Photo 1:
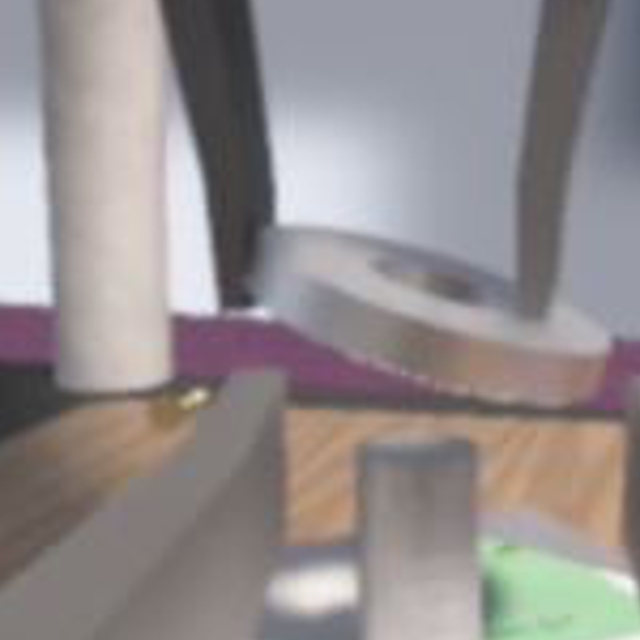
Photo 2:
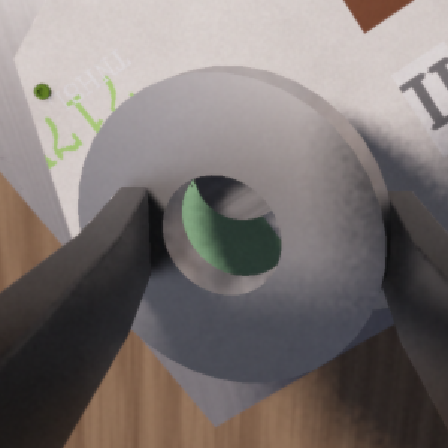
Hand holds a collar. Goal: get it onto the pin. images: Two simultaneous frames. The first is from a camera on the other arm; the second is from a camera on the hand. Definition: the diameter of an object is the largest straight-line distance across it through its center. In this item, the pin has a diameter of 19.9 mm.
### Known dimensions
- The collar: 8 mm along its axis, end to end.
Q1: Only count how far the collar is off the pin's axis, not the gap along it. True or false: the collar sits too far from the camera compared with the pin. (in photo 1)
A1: True

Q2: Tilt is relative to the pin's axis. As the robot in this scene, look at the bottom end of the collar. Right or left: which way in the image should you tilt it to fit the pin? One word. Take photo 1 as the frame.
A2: right

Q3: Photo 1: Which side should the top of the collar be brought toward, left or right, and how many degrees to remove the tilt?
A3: Left, 18°

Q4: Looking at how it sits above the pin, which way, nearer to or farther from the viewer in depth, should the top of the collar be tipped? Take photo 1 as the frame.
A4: Away from the viewer

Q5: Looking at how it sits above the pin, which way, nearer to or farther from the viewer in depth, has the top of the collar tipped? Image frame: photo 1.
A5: Toward the viewer

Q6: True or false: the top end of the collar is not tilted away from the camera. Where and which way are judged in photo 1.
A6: True

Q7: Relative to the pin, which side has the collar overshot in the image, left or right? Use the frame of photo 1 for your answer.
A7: Right
